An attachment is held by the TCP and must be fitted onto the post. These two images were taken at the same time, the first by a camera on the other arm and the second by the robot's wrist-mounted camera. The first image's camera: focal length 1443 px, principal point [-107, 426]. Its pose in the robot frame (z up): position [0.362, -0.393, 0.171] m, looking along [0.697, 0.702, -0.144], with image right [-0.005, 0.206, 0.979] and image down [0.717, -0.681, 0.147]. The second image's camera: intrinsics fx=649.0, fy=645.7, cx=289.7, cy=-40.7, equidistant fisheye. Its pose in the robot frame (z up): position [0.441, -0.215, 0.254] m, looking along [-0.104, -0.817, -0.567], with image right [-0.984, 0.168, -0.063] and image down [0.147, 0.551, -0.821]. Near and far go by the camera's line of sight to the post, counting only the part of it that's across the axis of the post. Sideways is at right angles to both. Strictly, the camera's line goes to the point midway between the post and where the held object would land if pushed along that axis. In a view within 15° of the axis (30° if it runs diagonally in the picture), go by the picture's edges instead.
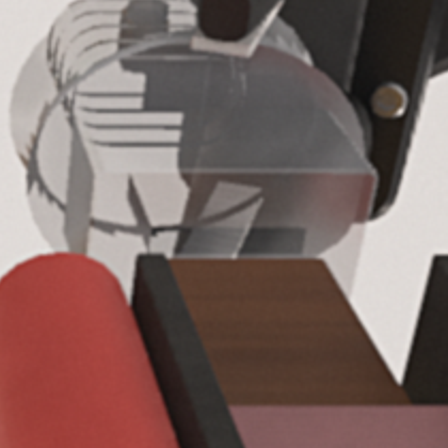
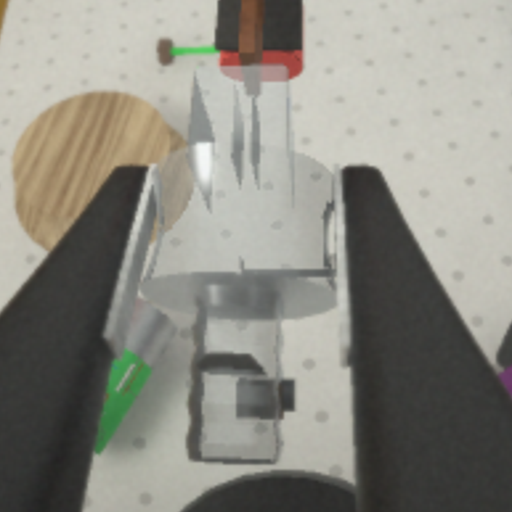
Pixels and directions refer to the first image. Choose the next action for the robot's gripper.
It's lined up and straight, so push it straight on.
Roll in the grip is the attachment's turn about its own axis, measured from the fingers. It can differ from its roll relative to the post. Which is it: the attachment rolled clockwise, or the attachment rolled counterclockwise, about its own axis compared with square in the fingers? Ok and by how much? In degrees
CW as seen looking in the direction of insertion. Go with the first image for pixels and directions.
0.0°
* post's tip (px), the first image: [242, 270]
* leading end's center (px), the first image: [227, 241]
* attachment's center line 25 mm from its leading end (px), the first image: [173, 133]
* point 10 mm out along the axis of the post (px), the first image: [217, 220]
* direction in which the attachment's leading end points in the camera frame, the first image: [0.03, 0.55, -0.83]
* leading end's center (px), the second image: [248, 106]
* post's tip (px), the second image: [250, 75]
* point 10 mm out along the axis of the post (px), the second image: [247, 130]
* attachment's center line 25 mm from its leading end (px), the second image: [242, 258]
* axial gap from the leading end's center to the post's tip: 5.7 mm
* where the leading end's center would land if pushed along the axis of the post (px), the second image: [250, 75]
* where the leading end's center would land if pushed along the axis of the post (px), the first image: [242, 270]
